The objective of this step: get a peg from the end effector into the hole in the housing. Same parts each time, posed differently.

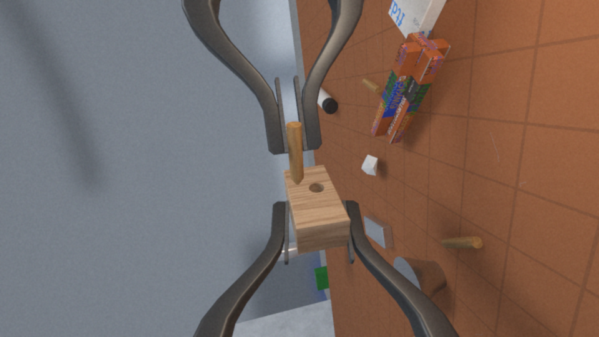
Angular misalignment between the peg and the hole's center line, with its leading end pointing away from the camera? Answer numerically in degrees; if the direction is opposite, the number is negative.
0
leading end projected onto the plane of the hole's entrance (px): (298, 195)

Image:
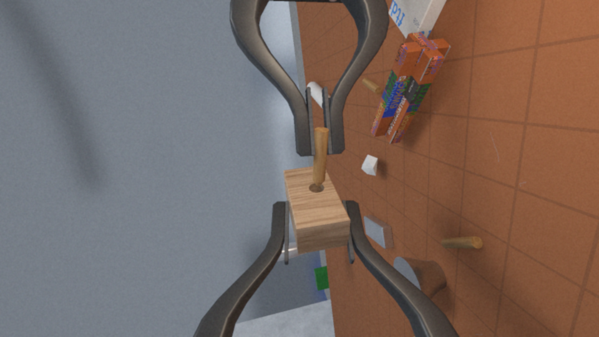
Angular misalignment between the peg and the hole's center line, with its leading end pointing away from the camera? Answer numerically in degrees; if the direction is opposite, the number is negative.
-4
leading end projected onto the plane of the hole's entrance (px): (318, 185)

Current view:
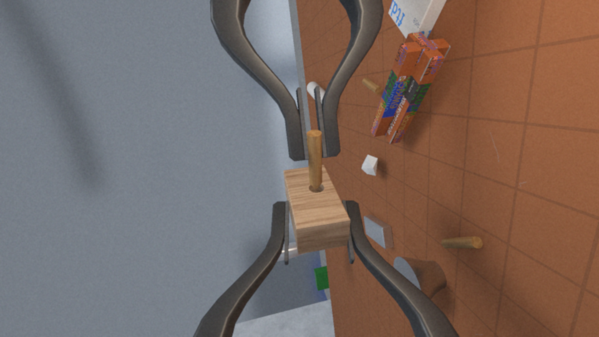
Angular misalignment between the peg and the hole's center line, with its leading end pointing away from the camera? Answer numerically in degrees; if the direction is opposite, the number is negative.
2
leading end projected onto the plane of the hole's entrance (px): (315, 190)

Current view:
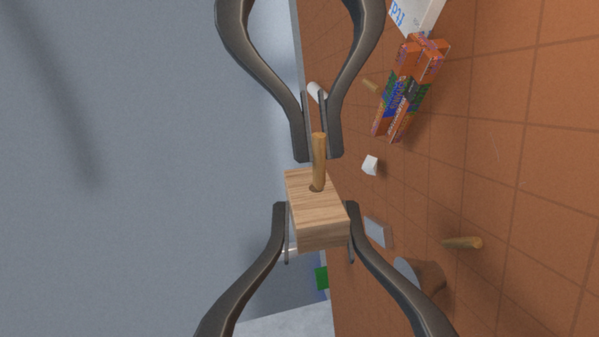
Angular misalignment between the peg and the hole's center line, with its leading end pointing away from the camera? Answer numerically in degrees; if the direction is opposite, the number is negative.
0
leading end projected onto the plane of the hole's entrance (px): (319, 189)

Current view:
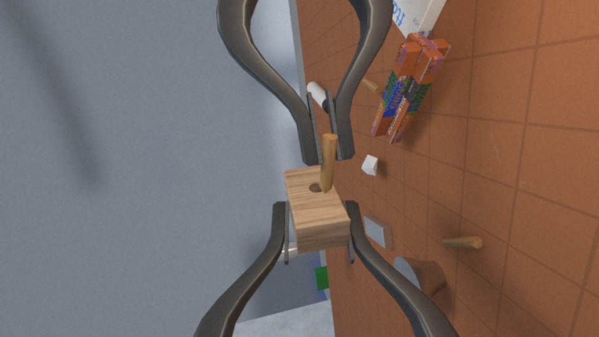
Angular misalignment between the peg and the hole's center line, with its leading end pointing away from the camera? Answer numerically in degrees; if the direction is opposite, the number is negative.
-1
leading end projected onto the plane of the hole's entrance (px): (325, 192)

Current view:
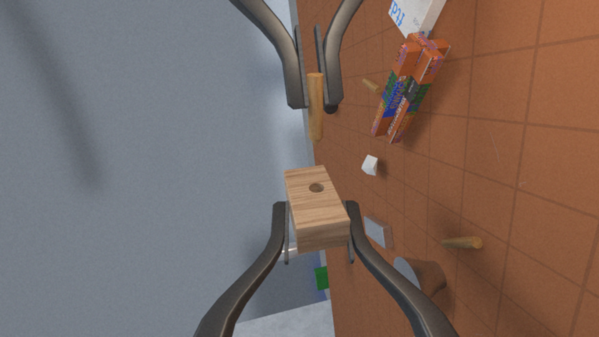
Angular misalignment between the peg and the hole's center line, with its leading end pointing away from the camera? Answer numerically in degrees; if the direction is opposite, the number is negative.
0
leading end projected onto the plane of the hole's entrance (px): (316, 187)
